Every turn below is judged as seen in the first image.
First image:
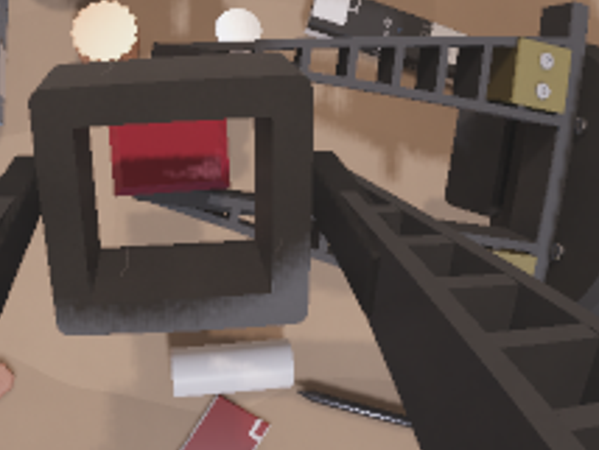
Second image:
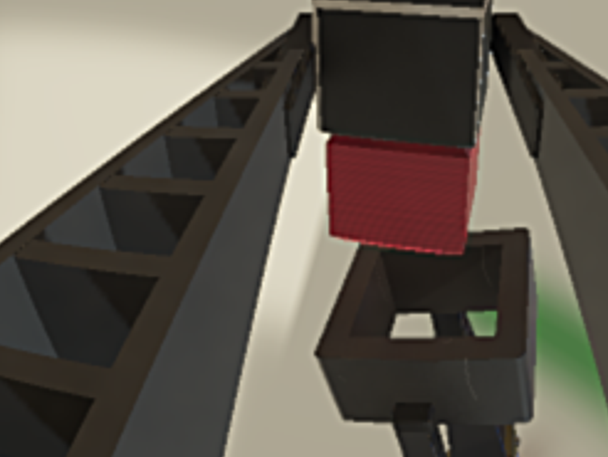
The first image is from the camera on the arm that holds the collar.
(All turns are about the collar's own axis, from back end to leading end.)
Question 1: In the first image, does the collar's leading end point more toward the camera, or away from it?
away
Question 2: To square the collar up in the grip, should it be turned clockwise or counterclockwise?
clockwise
